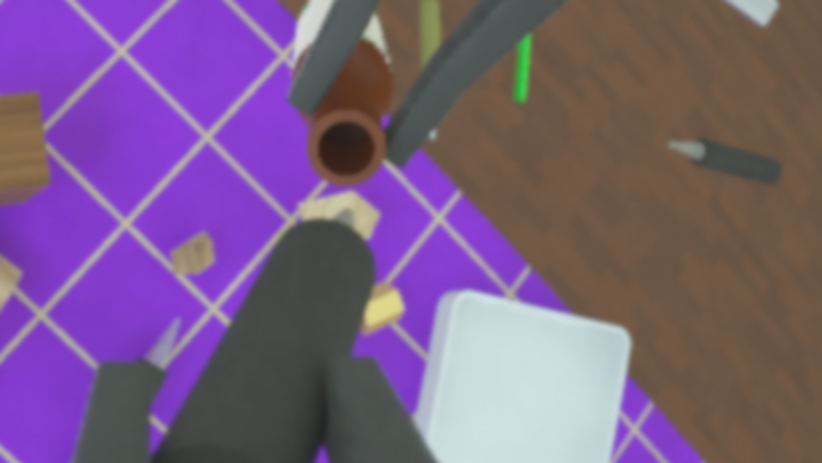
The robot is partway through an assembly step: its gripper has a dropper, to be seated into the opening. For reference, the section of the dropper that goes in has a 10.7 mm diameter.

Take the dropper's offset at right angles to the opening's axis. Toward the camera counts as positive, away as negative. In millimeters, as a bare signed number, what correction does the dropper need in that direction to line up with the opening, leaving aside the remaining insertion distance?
3.1
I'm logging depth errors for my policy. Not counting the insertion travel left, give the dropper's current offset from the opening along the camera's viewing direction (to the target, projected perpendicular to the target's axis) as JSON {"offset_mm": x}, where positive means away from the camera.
{"offset_mm": 3.1}
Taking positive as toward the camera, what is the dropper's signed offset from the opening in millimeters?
-3.1 mm
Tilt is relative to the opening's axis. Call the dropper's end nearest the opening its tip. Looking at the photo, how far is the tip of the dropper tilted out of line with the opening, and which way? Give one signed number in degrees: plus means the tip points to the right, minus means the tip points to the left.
9°
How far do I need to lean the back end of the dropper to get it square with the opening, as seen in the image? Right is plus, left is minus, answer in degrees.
9°
